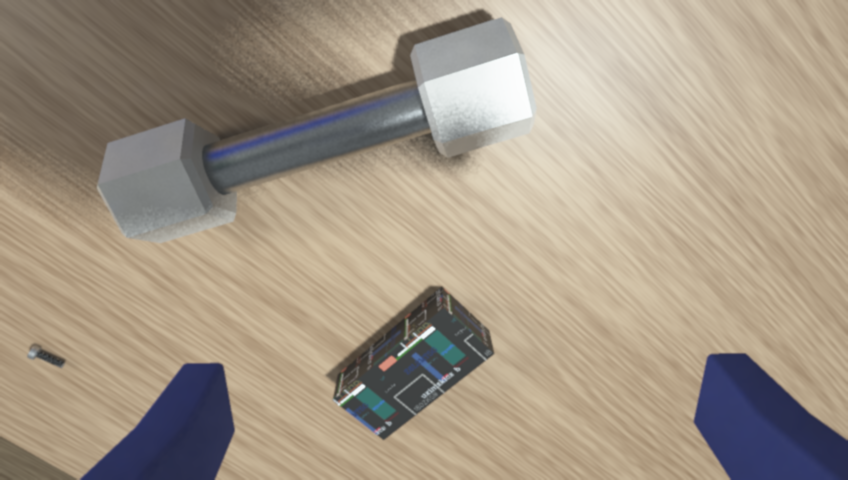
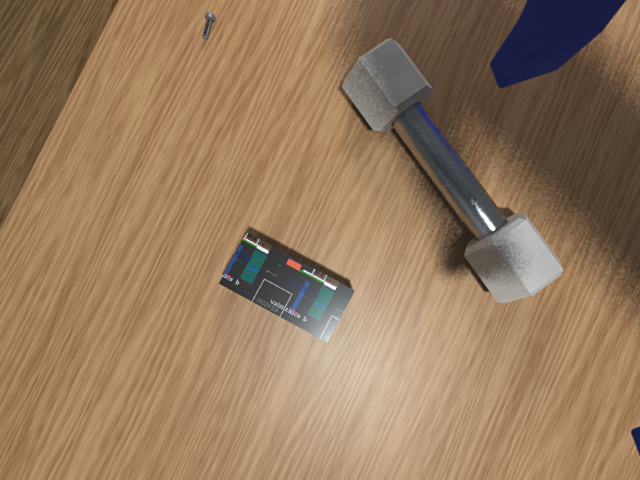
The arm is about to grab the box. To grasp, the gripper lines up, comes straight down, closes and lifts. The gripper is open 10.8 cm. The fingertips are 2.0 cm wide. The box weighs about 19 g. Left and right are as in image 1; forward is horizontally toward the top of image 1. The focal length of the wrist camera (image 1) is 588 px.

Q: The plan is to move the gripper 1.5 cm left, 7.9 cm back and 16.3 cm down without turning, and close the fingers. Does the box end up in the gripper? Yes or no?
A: No

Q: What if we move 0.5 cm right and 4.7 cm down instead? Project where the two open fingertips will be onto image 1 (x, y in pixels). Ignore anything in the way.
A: (291, 298) and (647, 292)

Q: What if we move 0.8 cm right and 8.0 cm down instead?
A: (317, 252) and (621, 247)

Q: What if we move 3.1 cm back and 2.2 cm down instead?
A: (266, 438) and (644, 431)
